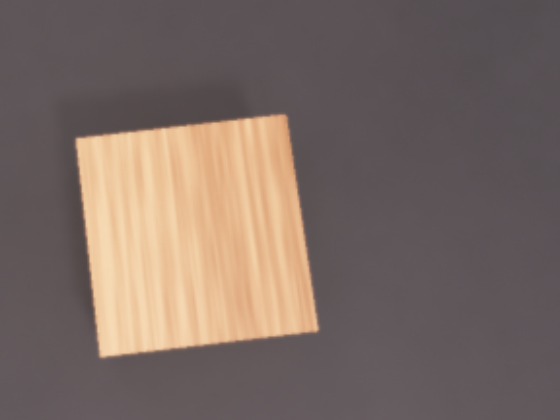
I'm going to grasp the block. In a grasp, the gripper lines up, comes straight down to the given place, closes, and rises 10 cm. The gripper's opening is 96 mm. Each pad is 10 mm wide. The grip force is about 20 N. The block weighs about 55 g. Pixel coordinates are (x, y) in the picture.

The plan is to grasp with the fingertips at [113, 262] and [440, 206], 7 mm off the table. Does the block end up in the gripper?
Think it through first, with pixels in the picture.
Way in: a finger hits the block at [100, 238].
Answer: No.
